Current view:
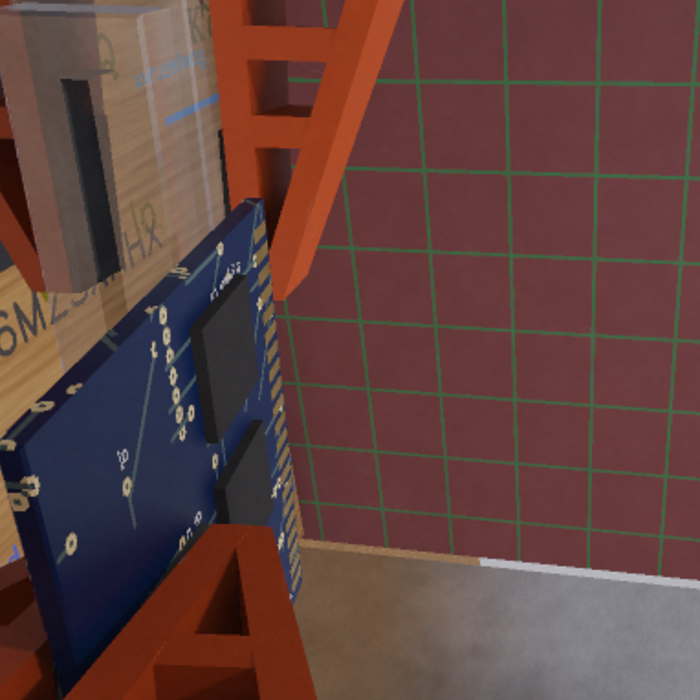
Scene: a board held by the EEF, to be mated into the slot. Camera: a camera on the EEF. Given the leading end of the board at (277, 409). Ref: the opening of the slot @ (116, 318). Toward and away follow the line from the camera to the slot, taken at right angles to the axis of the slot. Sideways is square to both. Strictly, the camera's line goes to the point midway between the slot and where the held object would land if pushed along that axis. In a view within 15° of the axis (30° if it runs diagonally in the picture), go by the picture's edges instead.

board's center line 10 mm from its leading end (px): (249, 461)
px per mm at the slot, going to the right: 10.8
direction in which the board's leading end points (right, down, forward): [0.05, -0.47, 0.88]
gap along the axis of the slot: 0.6 mm
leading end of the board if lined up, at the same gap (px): (114, 320)
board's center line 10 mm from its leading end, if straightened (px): (250, 460)
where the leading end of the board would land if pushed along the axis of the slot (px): (279, 407)
